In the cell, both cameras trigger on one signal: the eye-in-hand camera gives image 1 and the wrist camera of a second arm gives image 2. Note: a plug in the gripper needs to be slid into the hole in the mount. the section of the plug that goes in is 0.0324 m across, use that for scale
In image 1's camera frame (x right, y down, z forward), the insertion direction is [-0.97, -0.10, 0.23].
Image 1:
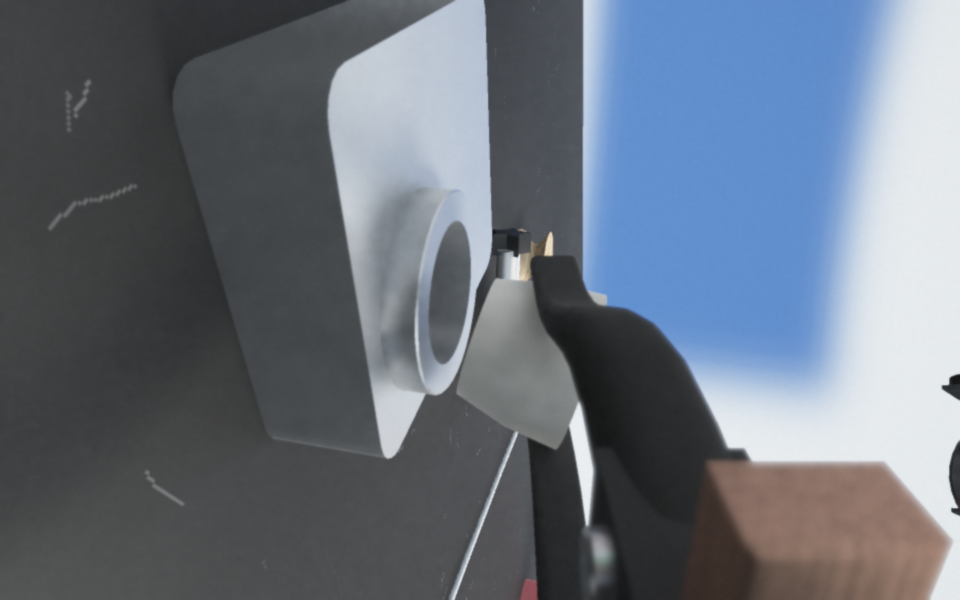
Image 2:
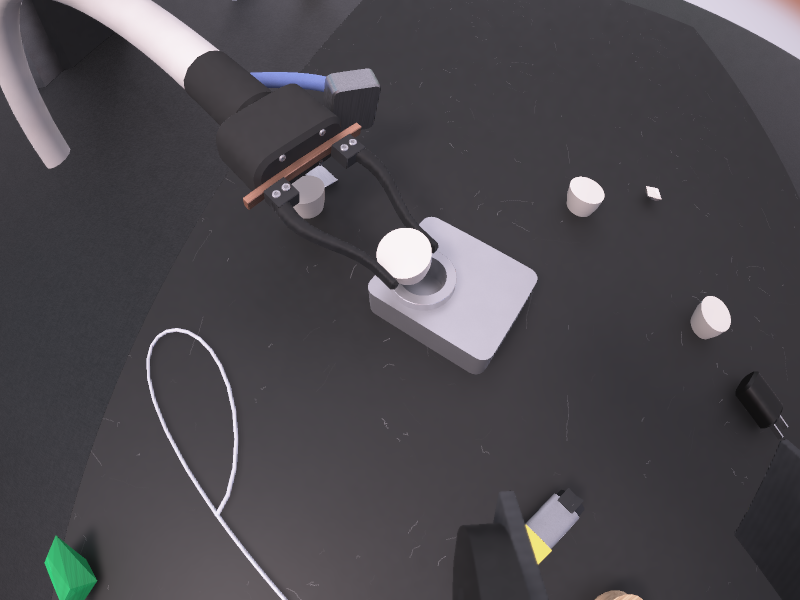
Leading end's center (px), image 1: (477, 336)
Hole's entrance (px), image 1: (451, 292)
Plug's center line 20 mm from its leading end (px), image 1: (565, 366)
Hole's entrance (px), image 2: (422, 275)
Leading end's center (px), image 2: (408, 266)
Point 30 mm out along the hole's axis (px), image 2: (425, 248)
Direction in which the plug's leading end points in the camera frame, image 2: [0.14, 0.30, 0.94]
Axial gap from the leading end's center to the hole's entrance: 8.1 mm
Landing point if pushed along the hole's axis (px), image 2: (408, 273)
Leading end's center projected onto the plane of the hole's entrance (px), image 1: (441, 331)
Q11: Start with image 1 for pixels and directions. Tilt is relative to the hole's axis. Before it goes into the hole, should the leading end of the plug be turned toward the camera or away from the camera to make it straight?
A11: away
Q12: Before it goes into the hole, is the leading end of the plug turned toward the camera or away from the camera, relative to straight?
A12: toward
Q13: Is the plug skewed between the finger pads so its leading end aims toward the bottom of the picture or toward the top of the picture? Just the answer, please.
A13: Up
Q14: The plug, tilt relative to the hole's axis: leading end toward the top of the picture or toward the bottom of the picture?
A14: Up
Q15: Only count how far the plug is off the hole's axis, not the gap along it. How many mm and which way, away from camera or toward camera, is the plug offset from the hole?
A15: 4.7 mm toward the camera.
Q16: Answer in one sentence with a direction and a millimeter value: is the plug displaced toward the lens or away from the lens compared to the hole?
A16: It is displaced 4.7 mm toward the lens.
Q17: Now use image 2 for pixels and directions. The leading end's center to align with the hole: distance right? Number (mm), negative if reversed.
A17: +10.0
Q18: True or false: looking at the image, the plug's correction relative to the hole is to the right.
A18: True
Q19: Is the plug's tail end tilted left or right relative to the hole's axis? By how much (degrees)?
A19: Left, 8°
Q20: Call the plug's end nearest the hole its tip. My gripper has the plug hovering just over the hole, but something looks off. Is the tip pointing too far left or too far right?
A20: Too far right.
